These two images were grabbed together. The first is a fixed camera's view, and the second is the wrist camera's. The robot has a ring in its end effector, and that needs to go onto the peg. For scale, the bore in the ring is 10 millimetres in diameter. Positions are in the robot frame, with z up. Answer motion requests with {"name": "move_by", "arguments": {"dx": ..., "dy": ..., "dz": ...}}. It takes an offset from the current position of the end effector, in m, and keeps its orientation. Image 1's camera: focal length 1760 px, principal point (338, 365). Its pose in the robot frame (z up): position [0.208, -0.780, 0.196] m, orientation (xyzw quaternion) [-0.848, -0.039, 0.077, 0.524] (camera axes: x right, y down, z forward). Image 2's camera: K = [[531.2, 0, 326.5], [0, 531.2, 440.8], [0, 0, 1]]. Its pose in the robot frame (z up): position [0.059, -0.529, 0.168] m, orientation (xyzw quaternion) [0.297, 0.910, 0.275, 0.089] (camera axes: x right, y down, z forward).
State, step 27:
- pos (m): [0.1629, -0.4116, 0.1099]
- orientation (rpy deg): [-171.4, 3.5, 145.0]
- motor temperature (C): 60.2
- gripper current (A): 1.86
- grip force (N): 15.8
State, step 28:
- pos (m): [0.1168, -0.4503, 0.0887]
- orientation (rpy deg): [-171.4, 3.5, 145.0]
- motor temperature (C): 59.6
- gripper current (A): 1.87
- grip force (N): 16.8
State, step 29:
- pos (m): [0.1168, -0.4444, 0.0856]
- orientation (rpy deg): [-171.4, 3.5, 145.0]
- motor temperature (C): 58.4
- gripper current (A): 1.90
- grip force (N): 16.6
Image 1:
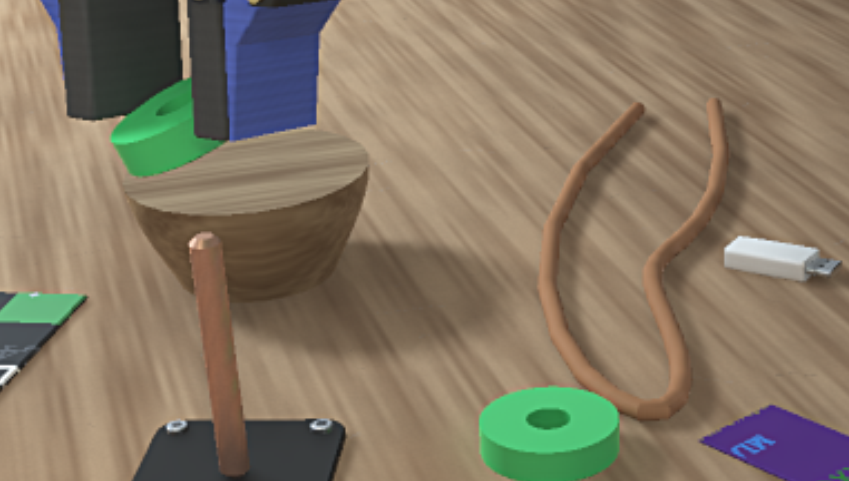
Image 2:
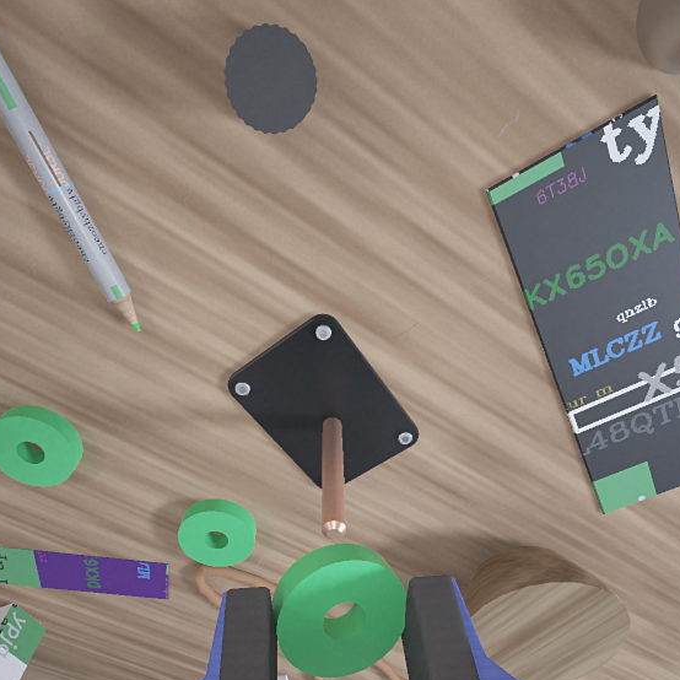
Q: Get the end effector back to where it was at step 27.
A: {"name": "move_by", "arguments": {"dx": 0.0461, "dy": 0.0328, "dz": 0.0243}}

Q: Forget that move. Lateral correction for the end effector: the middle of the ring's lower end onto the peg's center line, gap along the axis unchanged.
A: {"name": "move_by", "arguments": {"dx": -0.0008, "dy": -0.0011, "dz": 0.0000}}
